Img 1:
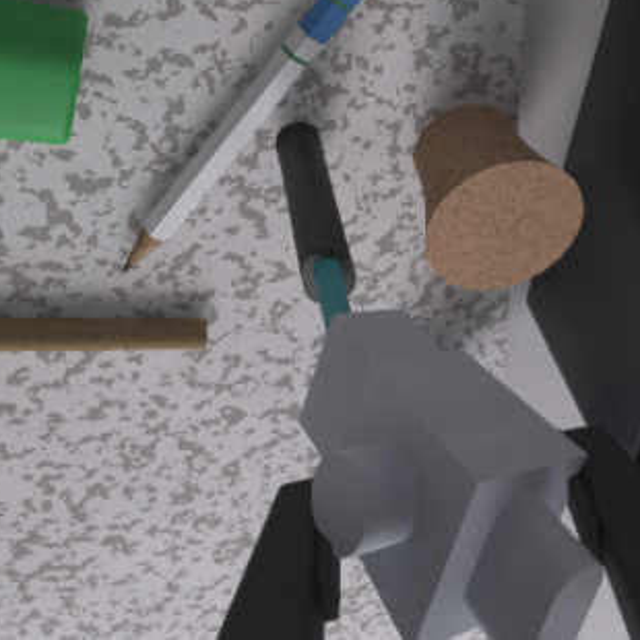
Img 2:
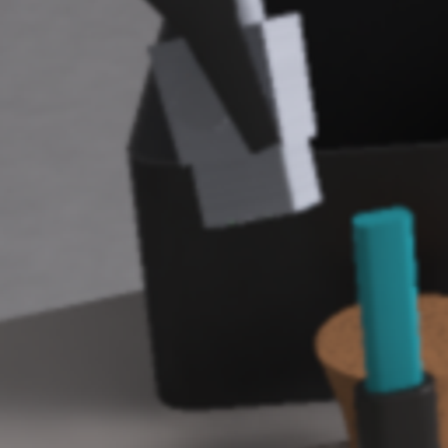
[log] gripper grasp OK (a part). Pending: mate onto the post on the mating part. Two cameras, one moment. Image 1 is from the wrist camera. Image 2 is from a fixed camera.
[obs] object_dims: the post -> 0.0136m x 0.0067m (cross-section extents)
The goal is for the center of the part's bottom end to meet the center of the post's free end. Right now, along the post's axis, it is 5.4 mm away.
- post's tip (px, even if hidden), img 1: (363, 428)
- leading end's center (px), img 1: (351, 364)
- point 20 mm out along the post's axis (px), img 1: (384, 521)
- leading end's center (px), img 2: (263, 214)
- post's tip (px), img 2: (381, 217)
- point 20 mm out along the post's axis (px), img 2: (375, 137)
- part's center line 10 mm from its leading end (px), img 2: (254, 171)
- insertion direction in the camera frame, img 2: [0.05, 0.93, 0.35]
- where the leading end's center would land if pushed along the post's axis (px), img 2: (265, 236)
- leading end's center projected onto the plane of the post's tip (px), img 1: (346, 341)

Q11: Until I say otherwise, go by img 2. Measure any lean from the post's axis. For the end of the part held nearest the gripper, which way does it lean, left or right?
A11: left

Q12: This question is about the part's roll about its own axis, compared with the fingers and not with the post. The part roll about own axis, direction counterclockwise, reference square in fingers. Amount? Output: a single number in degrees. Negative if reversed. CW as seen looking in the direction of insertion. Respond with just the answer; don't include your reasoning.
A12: -30

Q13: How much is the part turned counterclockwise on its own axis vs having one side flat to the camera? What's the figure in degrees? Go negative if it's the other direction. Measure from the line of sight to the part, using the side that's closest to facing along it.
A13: -23

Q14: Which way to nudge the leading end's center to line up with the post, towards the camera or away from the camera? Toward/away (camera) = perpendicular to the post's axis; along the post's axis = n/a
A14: away

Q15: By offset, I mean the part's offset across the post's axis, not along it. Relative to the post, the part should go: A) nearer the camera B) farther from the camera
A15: B

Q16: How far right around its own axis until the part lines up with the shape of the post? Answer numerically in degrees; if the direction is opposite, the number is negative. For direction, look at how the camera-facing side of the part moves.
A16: +32

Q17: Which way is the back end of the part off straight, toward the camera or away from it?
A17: Away from the camera, by 19°.

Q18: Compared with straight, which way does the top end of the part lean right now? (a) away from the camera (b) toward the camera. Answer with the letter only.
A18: a

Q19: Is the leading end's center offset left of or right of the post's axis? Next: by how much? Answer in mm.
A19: 26.9 mm left

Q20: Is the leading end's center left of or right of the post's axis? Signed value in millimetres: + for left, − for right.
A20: +26.9
